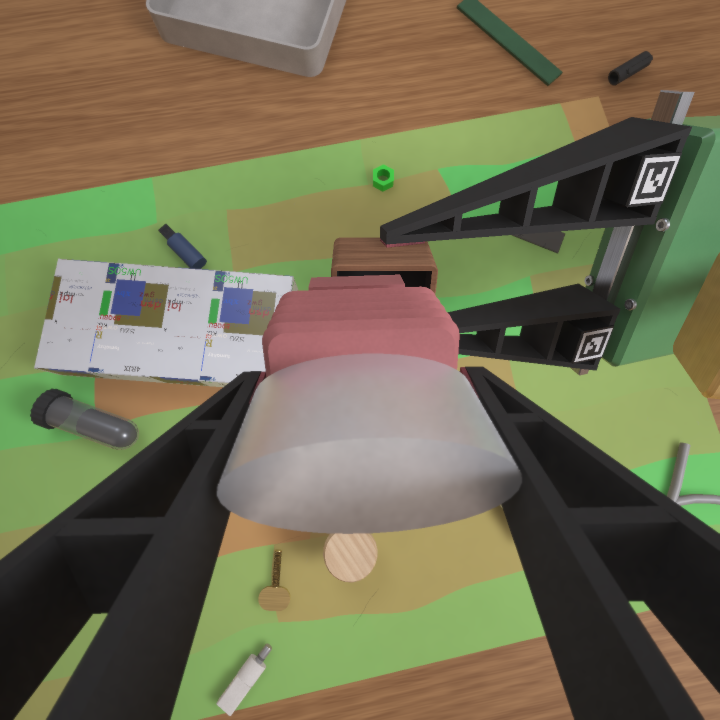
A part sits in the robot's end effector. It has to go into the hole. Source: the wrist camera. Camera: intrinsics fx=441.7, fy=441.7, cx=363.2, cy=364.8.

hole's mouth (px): (383, 312)
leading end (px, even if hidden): (356, 317)
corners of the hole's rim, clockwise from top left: (337, 270), (432, 270), (423, 349), (339, 350)
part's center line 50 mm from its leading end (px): (362, 389)
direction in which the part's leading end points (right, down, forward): [-0.04, -0.41, 0.91]
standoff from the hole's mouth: 4.6 mm
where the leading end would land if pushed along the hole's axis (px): (356, 310)
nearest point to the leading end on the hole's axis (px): (383, 319)

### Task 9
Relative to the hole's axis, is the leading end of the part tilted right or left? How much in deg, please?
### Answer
left, 2°

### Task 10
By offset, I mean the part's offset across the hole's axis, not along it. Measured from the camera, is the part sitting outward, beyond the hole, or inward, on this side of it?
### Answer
Inward

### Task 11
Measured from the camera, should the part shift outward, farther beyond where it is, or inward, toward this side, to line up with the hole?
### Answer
Outward

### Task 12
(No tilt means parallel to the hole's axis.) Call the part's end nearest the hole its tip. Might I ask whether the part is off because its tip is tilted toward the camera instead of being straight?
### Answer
No

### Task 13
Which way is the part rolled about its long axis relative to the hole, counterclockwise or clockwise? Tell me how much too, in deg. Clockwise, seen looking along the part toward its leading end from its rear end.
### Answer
counterclockwise, 1°
